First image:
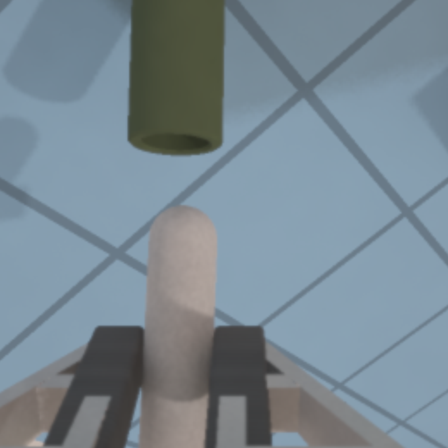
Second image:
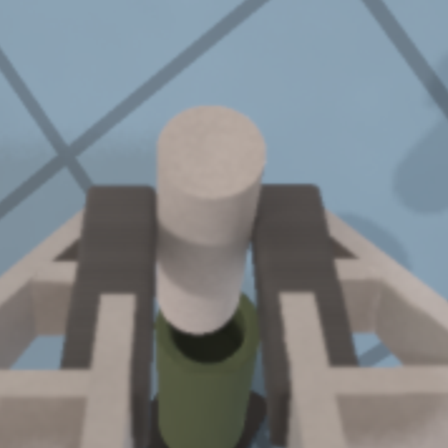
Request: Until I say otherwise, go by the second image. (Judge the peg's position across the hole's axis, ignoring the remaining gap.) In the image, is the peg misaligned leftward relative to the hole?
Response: Yes
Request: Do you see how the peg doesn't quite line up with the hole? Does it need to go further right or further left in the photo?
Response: It needs to go further right.
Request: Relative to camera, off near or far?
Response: Near
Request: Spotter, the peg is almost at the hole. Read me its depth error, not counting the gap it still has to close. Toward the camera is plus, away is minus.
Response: +2 mm
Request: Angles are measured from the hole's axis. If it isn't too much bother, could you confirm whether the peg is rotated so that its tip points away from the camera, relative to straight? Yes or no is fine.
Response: Yes
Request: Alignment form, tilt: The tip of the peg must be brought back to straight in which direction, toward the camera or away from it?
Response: The tip must be brought back 2° toward the camera.
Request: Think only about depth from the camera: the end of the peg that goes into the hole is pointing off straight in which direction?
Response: Away from the camera
